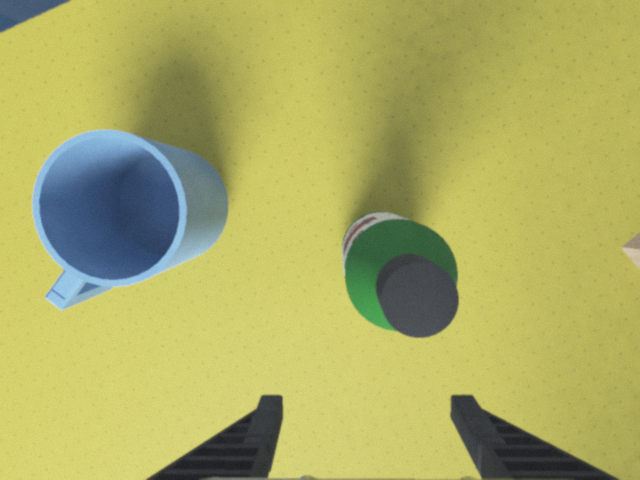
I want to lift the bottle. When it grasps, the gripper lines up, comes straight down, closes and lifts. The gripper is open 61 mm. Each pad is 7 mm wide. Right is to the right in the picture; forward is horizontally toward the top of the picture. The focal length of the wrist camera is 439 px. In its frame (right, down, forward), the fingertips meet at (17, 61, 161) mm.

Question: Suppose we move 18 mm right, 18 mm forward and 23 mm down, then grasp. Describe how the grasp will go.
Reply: The fingers miss it, and close on air.
